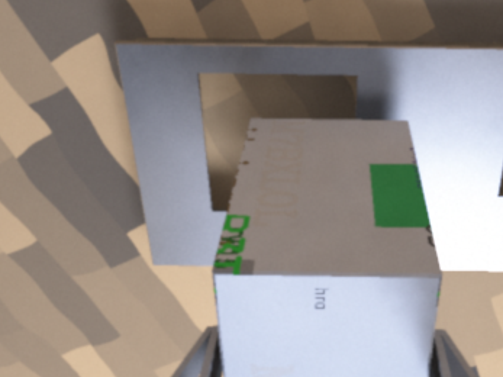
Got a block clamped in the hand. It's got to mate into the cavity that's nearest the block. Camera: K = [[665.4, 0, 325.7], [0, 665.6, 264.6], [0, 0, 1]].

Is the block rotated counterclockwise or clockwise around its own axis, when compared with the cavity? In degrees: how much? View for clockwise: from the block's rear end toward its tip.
0°
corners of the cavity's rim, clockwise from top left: (197, 72), (357, 75), (352, 213), (211, 211)
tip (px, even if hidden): (328, 187)
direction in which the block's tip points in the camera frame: [0.01, -0.58, 0.82]

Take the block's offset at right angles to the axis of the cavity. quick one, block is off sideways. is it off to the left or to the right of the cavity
to the right

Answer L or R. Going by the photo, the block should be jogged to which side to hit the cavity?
L

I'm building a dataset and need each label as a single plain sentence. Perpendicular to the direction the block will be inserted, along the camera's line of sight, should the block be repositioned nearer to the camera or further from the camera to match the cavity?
It should be repositioned nearer to the camera.

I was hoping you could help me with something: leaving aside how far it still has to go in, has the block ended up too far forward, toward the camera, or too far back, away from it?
back
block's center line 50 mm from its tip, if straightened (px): (327, 281)
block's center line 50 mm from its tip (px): (327, 281)

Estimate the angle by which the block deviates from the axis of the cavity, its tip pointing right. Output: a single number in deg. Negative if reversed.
0
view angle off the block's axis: 29°
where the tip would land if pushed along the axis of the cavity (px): (328, 173)
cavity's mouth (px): (279, 147)
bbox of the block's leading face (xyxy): [253, 119, 405, 248]
